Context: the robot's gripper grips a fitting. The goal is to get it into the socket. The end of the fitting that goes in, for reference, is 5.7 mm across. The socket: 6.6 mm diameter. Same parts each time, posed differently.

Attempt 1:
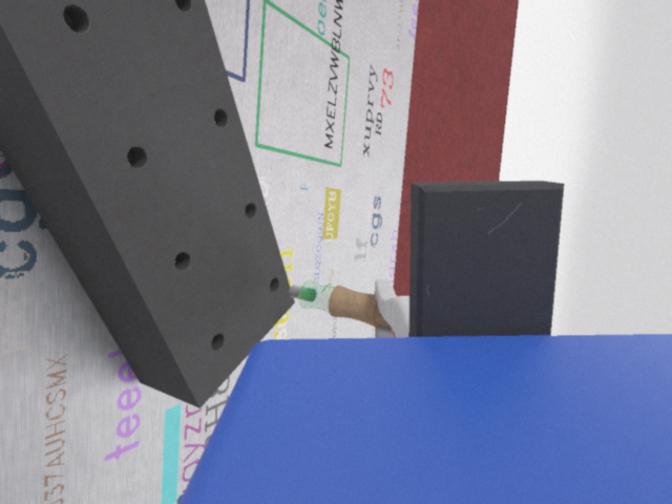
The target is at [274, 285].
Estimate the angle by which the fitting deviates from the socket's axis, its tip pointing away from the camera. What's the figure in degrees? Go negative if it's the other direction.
-1
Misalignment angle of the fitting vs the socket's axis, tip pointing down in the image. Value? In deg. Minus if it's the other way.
-1

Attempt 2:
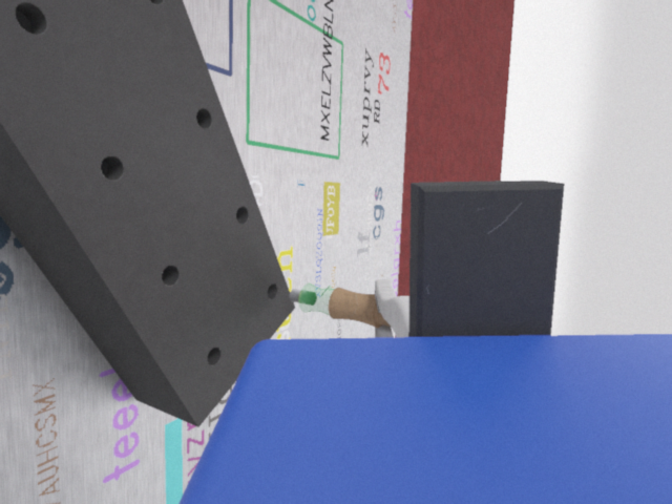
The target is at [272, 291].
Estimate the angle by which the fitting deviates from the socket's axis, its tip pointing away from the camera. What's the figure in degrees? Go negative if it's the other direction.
0
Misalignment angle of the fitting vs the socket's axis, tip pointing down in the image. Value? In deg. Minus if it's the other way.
0

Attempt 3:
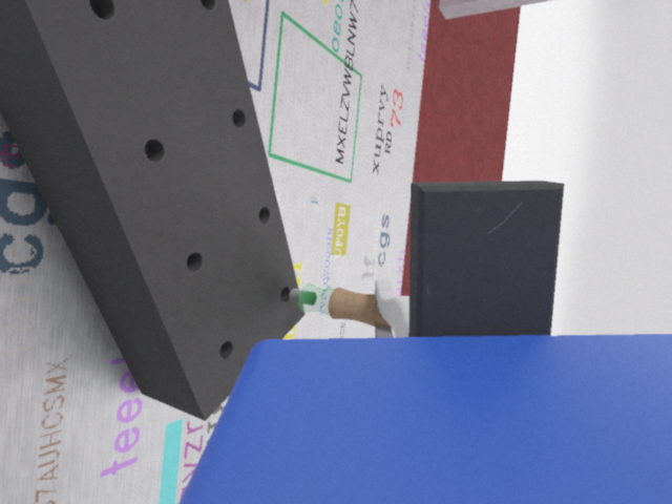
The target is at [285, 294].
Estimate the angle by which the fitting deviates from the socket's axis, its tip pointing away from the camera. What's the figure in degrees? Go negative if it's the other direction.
0
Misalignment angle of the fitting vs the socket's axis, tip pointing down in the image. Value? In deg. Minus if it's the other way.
0

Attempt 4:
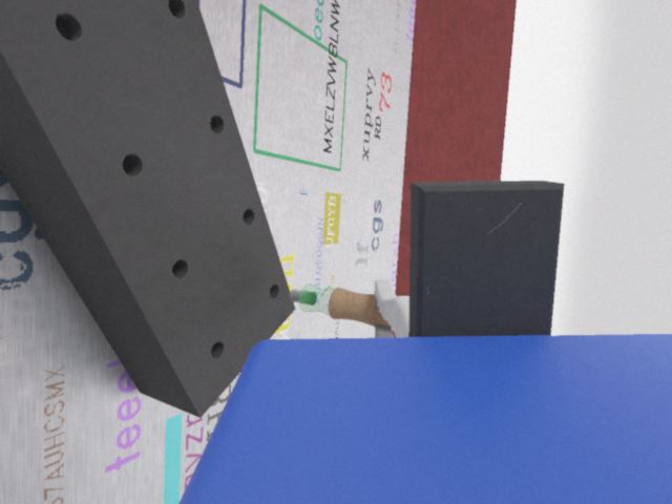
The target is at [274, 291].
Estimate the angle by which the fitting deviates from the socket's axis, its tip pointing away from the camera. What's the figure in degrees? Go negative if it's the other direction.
0
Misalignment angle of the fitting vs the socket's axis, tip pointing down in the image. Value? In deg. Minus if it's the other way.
0

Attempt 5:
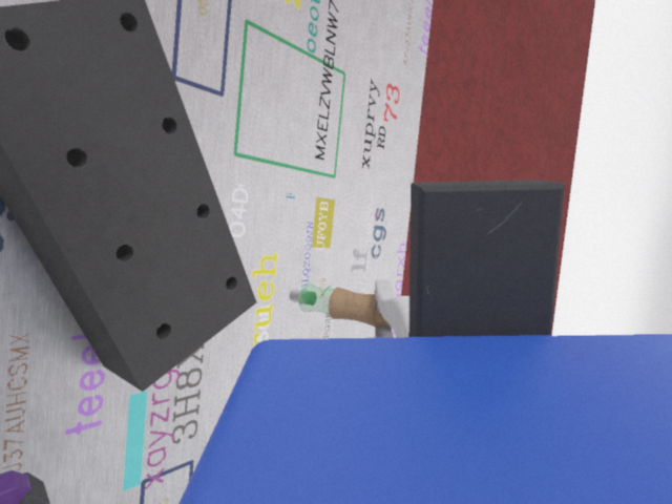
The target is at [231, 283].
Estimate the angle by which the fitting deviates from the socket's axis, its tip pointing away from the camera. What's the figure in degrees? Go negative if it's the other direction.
-8
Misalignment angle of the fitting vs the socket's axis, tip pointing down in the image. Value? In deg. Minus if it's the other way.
3

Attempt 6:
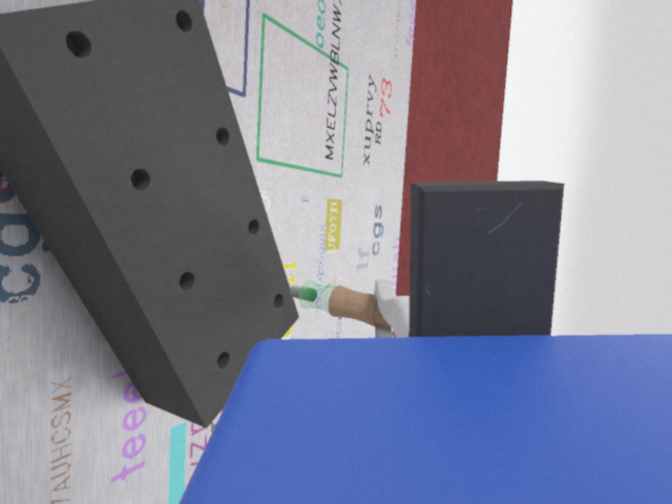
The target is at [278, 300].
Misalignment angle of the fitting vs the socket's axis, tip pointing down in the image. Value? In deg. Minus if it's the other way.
-3

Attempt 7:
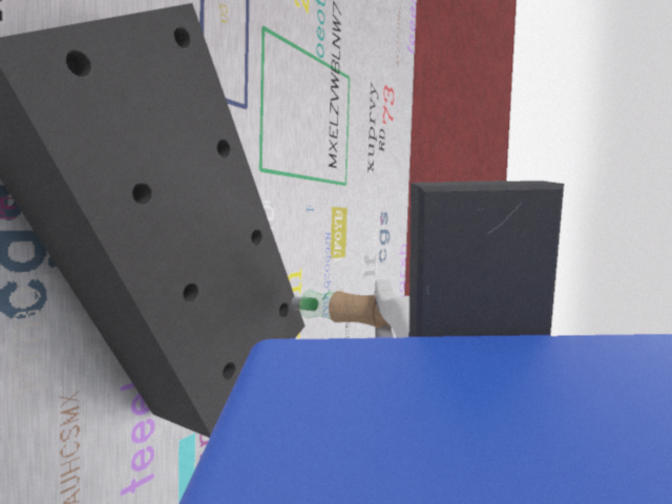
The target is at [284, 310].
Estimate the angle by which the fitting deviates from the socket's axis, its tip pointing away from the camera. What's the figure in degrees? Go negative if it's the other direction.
2
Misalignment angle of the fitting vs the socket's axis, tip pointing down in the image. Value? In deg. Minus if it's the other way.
3

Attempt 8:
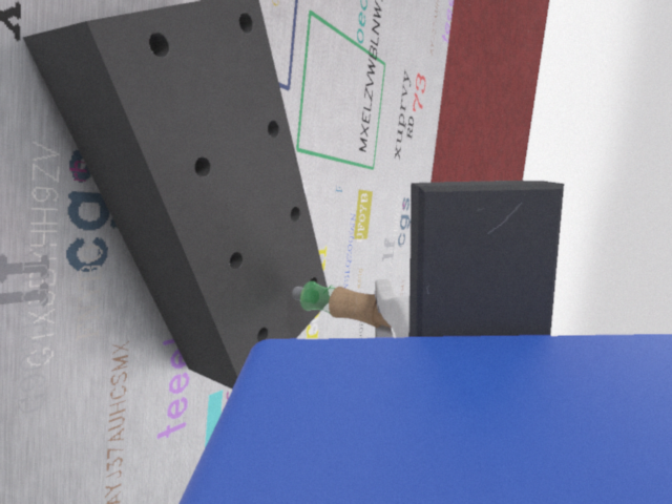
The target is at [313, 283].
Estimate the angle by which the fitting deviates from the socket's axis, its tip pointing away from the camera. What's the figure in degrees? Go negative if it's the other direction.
2
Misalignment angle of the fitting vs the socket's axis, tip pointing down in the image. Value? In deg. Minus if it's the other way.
2
